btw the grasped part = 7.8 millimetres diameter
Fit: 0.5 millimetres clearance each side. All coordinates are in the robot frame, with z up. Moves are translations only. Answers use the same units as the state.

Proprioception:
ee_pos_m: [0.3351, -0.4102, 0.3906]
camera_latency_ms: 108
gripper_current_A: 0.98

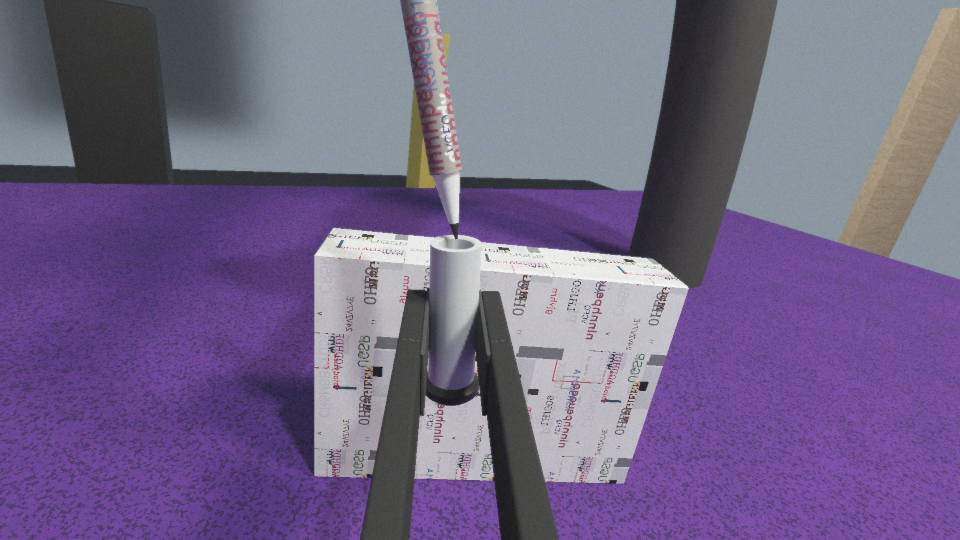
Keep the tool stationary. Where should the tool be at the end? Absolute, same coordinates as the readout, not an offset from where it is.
[0.3351, -0.4102, 0.3906]
